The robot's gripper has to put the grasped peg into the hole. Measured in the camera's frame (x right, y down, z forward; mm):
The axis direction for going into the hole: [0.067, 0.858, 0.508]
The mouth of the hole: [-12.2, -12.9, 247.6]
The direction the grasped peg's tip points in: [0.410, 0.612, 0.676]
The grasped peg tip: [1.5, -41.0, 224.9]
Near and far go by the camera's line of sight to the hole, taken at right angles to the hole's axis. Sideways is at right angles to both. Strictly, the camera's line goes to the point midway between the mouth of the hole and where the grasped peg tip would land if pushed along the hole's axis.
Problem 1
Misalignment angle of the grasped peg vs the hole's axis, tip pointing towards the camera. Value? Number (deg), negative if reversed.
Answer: -15.6

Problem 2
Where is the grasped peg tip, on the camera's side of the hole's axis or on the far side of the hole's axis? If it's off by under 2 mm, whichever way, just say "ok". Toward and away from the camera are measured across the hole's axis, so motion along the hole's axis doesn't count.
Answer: camera's side

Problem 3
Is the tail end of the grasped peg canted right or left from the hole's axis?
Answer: left

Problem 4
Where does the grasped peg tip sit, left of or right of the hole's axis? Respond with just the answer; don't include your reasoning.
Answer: right
